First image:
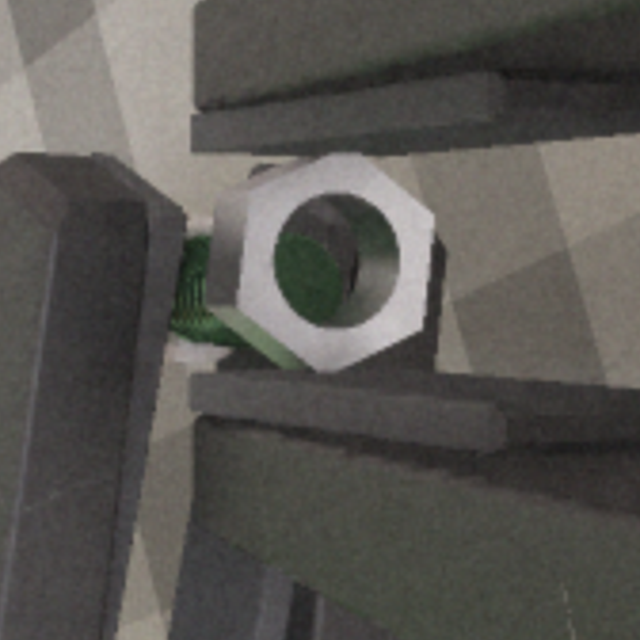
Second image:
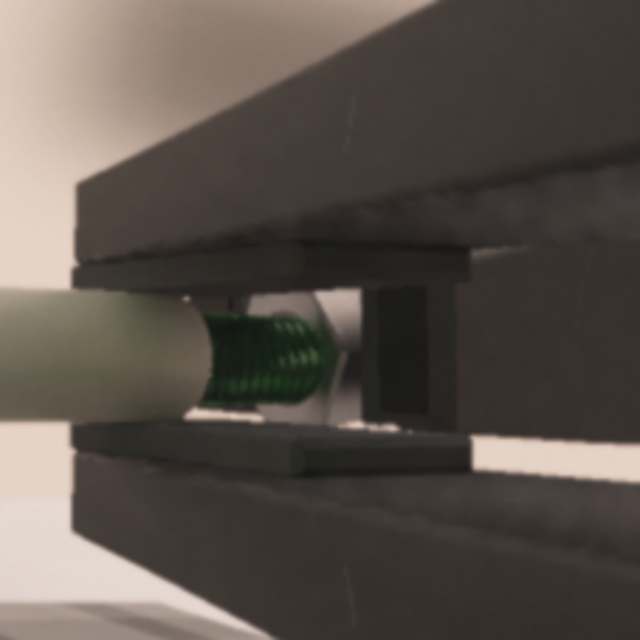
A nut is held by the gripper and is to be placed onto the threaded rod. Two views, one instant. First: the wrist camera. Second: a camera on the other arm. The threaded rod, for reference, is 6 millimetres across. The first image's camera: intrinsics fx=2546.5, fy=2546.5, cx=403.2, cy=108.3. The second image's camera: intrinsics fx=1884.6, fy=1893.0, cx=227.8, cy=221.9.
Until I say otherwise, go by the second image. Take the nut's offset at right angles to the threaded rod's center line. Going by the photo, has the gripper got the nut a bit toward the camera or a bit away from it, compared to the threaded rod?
A bit away from the camera, 1.6 mm.

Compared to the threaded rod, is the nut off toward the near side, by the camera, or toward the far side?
Toward the far side, 1.6 mm.

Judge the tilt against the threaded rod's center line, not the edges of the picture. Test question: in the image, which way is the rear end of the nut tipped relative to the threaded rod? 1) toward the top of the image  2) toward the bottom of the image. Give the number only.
1

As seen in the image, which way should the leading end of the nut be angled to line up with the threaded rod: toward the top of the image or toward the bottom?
top

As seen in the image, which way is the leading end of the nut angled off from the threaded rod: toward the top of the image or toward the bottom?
bottom
